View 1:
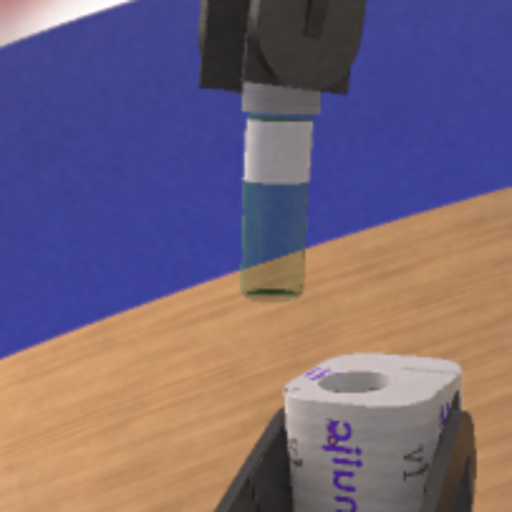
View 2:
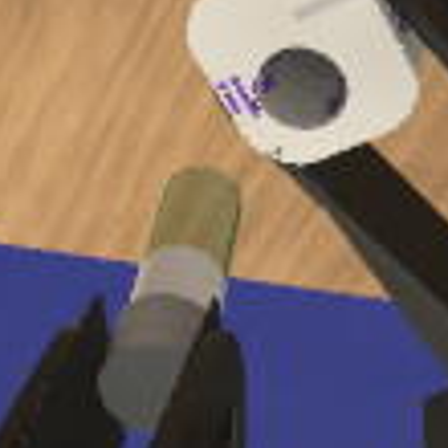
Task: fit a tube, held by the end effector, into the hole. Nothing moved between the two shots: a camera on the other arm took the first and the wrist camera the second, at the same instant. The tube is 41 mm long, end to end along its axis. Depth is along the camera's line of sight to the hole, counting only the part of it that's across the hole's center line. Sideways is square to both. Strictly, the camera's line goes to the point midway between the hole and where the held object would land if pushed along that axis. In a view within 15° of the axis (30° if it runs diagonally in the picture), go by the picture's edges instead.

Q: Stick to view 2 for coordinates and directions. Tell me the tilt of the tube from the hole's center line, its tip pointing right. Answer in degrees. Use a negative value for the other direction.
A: -4

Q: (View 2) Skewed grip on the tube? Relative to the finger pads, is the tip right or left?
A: left

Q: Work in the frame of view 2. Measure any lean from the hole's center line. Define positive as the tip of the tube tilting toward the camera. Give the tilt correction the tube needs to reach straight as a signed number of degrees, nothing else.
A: 3

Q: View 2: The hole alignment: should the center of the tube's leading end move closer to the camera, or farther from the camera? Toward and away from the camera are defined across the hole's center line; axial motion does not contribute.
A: closer

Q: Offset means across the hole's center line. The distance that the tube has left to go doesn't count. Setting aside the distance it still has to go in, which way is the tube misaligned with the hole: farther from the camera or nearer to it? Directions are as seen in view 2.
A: Farther

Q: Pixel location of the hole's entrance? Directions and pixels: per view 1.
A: (355, 381)

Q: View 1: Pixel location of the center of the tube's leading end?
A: (272, 295)

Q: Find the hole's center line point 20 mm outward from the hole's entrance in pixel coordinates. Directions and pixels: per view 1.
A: (352, 268)

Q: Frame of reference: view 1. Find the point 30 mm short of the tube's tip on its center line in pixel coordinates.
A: (279, 121)

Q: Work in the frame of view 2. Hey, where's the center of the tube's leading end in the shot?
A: (203, 197)

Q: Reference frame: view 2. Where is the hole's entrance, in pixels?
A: (301, 89)

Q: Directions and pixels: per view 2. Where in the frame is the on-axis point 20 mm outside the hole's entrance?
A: (274, 161)

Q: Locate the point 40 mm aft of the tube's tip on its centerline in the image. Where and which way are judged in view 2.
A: (157, 383)

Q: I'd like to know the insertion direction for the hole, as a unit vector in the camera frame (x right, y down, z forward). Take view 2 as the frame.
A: [0.01, -0.59, 0.80]

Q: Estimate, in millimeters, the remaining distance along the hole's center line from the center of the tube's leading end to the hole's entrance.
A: 15.2 mm

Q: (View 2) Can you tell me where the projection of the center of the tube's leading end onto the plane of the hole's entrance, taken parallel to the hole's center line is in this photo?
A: (227, 142)

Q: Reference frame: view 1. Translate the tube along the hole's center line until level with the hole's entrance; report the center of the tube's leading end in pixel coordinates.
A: (276, 379)

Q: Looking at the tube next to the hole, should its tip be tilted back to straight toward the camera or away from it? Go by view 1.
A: Its tip should be tilted back toward the camera.

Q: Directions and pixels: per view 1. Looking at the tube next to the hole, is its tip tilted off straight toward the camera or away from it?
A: Its tip is tilted off away from the camera.
